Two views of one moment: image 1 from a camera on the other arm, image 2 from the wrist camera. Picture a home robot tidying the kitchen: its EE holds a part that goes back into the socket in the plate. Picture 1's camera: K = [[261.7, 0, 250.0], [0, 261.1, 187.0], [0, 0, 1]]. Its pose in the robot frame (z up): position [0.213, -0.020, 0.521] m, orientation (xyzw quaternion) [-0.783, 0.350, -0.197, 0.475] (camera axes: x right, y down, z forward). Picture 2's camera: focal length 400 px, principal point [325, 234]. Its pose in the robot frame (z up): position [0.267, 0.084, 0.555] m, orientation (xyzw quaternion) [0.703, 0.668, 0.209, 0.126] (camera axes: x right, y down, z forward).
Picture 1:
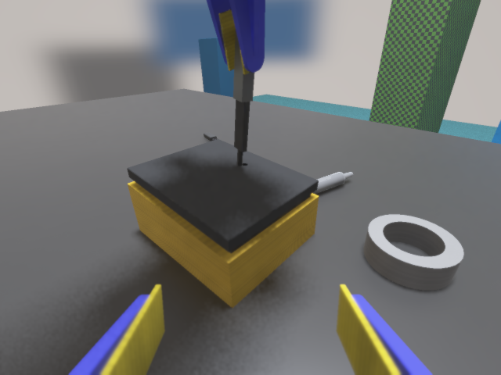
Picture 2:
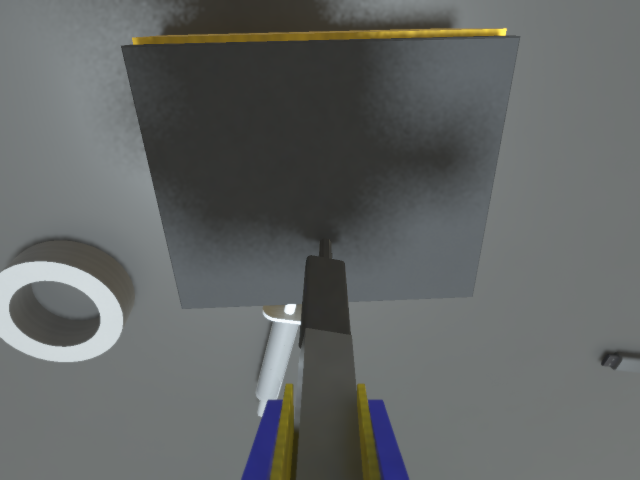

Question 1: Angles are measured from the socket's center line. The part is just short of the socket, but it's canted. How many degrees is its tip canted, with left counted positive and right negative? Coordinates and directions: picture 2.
-2°
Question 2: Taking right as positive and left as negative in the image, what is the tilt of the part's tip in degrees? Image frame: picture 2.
2°
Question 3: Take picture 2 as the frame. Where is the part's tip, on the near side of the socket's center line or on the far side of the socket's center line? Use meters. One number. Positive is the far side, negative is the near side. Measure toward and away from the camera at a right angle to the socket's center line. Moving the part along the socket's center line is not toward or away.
-0.0050
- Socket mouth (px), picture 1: [244, 164]
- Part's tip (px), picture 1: [239, 164]
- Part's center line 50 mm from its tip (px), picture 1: [243, 86]
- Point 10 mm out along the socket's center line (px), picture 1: [245, 150]
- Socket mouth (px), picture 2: [325, 255]
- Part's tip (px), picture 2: [325, 243]
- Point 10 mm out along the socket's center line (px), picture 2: [327, 273]
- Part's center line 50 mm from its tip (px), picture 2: [325, 374]
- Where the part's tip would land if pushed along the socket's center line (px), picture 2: [325, 241]
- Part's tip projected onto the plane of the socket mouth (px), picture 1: [239, 166]
